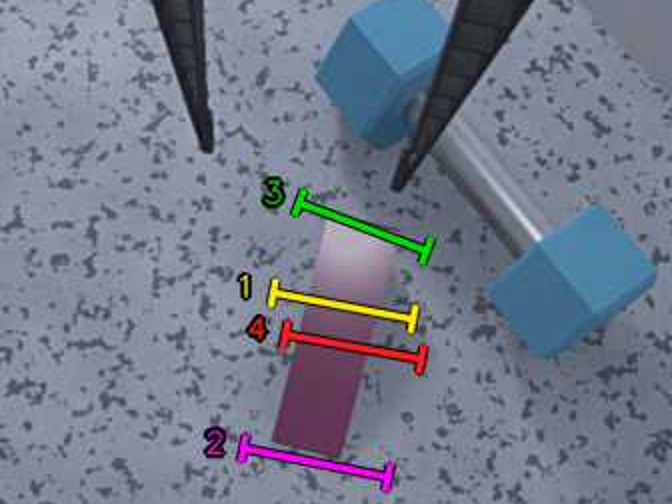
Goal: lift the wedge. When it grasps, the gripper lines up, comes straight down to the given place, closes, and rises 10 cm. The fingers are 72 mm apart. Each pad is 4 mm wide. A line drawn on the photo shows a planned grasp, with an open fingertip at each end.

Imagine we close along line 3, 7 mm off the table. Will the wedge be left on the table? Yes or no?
Yes
